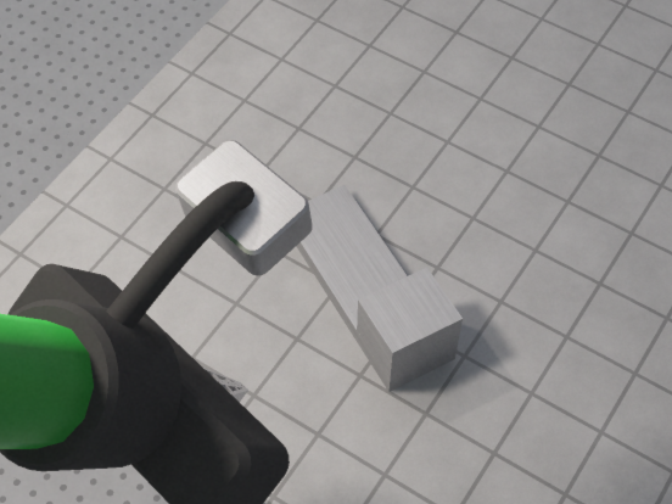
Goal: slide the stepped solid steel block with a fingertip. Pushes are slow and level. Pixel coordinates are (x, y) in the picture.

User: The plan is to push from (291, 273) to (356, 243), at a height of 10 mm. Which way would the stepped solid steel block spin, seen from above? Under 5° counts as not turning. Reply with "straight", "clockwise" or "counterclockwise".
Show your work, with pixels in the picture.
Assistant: In the picture, it goes mostly right.
The center of mass is at (383, 300). Projected to the push's height, it's at (383, 308).
The push's line passes above the center of mass.
Pushing right, above the center of mass, turns it clockwise.
Answer: clockwise
